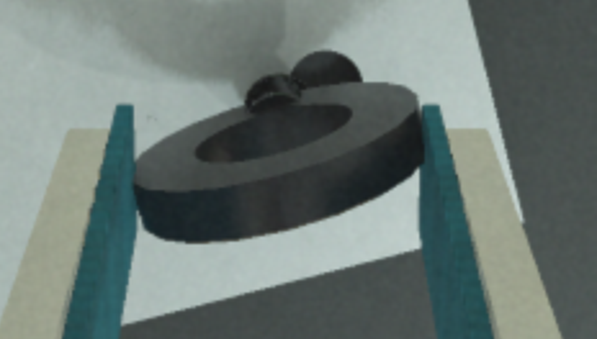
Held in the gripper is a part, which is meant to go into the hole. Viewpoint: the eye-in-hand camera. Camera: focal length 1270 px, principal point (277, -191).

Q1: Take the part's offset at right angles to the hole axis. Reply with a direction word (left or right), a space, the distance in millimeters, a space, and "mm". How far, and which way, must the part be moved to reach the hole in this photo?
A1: right 6 mm

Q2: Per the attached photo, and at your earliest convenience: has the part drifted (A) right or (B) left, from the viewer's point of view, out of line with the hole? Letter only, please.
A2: B

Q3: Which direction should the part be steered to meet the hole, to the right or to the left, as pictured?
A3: It should be steered to the right.

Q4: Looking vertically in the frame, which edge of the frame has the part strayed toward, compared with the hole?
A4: The bottom edge

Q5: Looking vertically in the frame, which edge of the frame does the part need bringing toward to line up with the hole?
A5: The top edge

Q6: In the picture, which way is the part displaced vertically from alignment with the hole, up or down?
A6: Down
